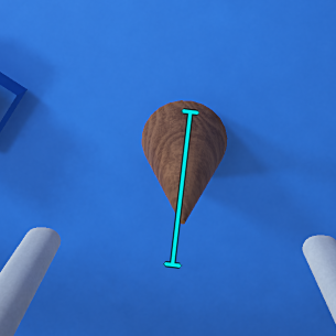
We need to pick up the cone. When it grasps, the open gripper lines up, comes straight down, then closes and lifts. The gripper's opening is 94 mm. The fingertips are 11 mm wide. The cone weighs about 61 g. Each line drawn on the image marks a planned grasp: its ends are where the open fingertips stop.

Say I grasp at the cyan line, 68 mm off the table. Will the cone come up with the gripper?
Yes
